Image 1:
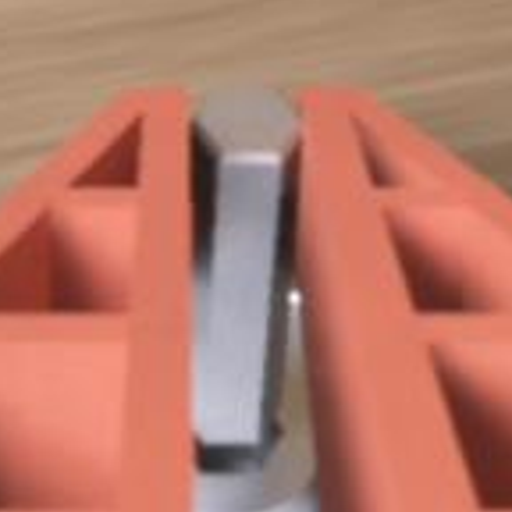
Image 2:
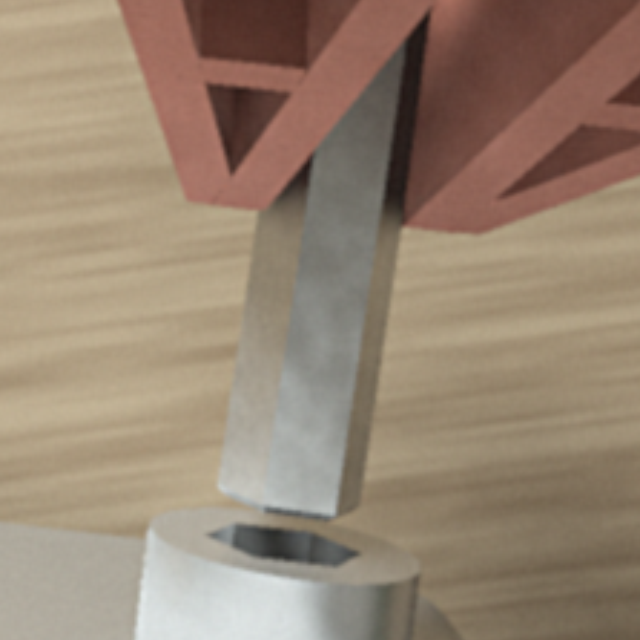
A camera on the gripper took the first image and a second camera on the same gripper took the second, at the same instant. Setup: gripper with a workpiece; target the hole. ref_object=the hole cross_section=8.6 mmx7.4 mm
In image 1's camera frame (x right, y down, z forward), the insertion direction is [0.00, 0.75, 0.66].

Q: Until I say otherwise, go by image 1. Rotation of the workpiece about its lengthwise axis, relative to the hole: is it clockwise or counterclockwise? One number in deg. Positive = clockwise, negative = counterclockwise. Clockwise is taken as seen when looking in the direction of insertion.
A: 1
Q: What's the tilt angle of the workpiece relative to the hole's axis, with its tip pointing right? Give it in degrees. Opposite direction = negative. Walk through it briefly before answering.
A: Tip at (228, 408)
30 mm back along its center line: (248, 134)
If it were straight, that would be at (236, 135)
The difference has a component of 11.7 px right
At about 15.4 px/mm, that's 11.7 / 15.4 = 0.8 mm
Its rear end leans asin(0.8 / 30) = 2° that way, so its tip points left
Final answer: -2
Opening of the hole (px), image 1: (228, 431)
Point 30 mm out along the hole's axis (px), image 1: (235, 164)
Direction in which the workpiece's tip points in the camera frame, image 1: [-0.03, 0.76, 0.65]
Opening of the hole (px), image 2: (283, 544)
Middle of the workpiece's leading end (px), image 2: (287, 503)
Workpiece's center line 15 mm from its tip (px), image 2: (327, 233)
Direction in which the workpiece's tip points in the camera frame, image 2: [-0.13, 0.99, 0.07]
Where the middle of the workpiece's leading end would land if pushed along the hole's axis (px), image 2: (282, 541)
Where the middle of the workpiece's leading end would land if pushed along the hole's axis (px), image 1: (228, 424)
